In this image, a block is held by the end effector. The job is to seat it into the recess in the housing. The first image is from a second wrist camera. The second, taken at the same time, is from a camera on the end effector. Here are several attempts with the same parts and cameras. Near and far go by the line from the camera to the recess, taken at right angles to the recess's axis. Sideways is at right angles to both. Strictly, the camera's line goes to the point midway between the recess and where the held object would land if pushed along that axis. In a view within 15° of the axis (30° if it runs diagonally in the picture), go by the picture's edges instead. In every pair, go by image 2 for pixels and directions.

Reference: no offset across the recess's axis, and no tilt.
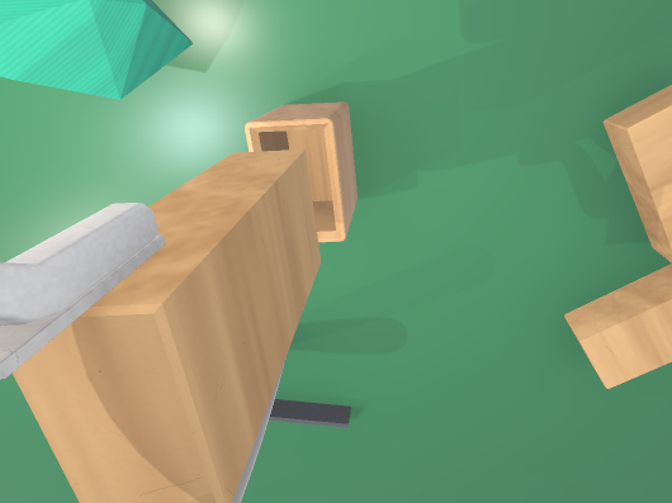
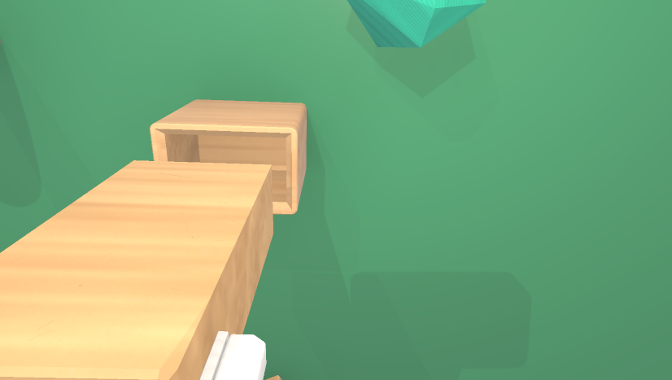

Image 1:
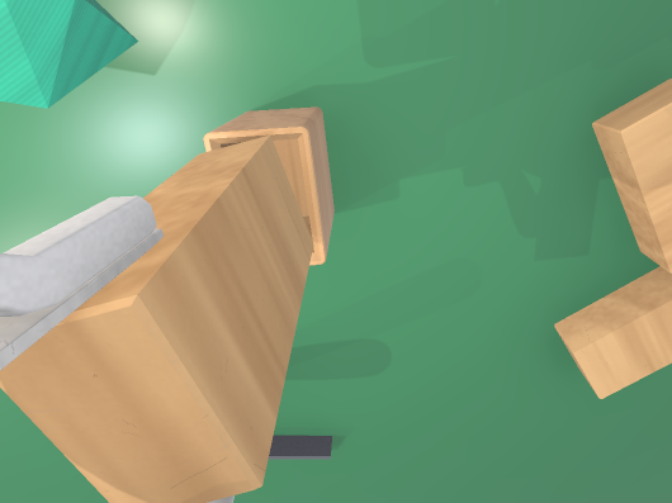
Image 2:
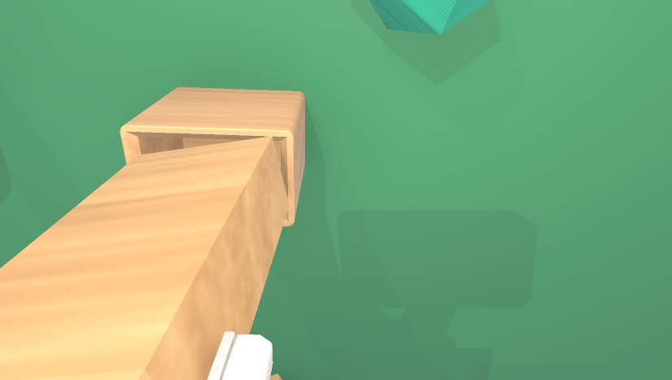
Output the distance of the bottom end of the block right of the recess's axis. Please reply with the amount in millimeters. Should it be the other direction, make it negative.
1

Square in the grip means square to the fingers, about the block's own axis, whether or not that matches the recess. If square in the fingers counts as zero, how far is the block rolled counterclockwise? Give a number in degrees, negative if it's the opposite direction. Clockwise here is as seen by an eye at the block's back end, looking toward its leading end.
11

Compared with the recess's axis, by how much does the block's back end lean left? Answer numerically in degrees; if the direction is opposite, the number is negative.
2
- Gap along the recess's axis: 3 mm
